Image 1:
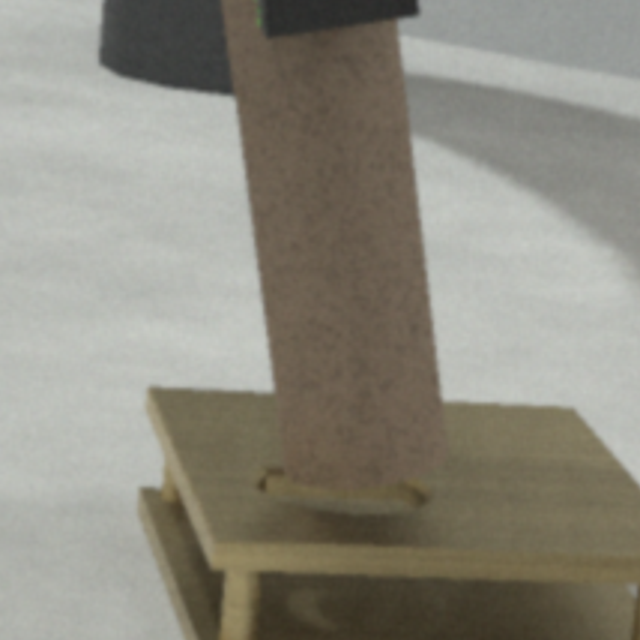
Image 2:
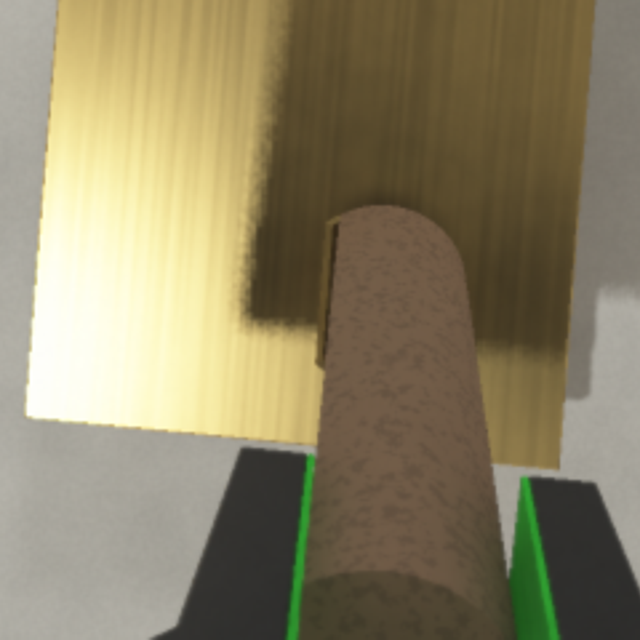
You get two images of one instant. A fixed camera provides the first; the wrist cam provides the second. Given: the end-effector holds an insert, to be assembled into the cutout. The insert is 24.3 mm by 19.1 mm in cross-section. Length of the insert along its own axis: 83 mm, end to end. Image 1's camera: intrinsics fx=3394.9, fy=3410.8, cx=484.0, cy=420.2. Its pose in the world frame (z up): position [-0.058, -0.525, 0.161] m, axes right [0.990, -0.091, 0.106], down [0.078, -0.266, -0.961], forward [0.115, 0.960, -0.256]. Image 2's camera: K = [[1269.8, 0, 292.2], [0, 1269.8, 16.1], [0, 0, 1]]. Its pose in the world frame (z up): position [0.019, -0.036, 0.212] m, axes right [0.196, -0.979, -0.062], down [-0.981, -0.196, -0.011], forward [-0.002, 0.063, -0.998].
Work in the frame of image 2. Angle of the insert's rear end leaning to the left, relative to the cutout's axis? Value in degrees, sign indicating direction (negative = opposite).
1

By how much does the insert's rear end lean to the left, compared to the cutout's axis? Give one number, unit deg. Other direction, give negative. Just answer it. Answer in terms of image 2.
1

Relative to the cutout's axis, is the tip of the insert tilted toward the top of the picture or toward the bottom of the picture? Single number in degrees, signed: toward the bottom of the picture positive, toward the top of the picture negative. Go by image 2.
-13

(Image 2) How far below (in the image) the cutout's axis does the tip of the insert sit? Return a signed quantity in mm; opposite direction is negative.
-3.0

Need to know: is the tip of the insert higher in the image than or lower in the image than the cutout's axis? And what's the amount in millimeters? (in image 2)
3.0 mm higher
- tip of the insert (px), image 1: [366, 461]
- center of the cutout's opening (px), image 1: [342, 486]
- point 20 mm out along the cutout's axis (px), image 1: [355, 354]
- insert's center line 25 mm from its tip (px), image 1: [346, 298]
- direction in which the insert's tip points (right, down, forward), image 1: [0.11, 0.95, 0.30]
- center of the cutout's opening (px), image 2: [375, 298]
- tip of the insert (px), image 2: [382, 283]
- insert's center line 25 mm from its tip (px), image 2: [381, 364]
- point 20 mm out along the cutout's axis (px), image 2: [376, 329]
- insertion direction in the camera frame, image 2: [0.06, 0.01, 1.00]
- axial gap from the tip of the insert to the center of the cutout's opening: 4.1 mm
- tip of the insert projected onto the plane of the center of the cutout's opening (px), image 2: [381, 278]
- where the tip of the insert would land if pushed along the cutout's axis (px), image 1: [364, 488]

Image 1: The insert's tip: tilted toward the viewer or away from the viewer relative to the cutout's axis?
away

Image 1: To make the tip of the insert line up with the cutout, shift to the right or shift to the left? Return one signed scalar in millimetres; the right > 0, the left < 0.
-3.2

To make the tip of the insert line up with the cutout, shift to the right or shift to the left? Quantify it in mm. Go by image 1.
3.2 mm left
